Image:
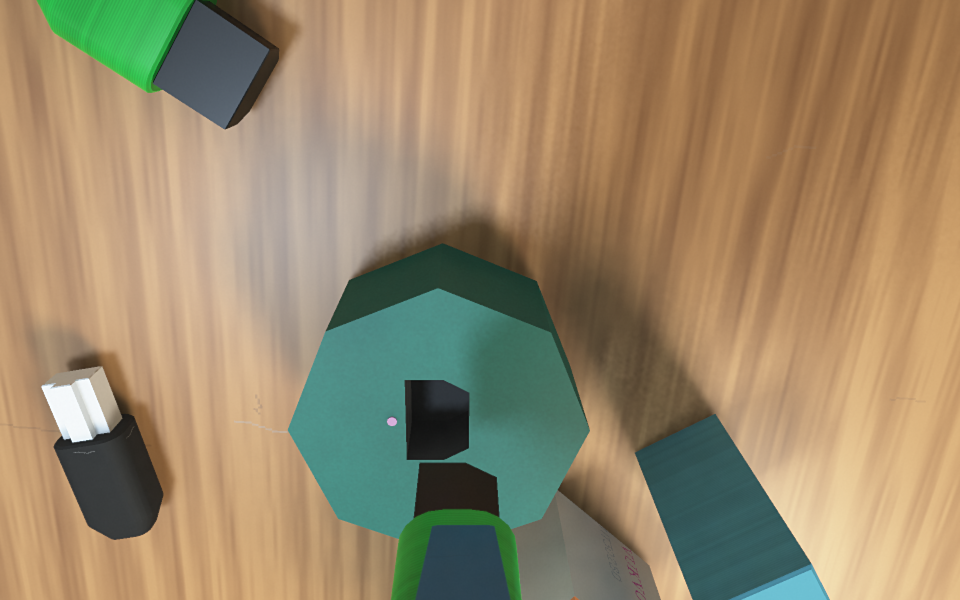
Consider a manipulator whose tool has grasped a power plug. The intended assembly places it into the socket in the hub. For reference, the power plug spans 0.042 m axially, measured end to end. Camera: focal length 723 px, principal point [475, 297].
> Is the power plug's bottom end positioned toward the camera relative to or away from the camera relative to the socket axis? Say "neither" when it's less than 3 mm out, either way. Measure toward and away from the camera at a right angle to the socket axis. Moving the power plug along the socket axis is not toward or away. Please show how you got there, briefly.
Tip at [458, 508], socket at [437, 420]
Gap along the axis ≈ 30.8 mm
Pushed straight in, it lands at [459, 416]
Its miss has a component of 5.7 px toward the camera
Scale that way ≈ 4.22 px/mm
Offset = 5.7 / 4.22 = 1.4 mm
Answer: neither
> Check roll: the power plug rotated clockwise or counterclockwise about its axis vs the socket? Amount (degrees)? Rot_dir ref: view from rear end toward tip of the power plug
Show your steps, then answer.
Across its tip, its midline runs from [420, 508] to [496, 508]
Matched to the socket, that would run from [420, 508] to [496, 508]
So it's rolled about 0°
Answer: 0°
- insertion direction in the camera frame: [-0.01, -0.35, 0.94]
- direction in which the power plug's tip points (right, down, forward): [-0.01, -0.35, 0.94]
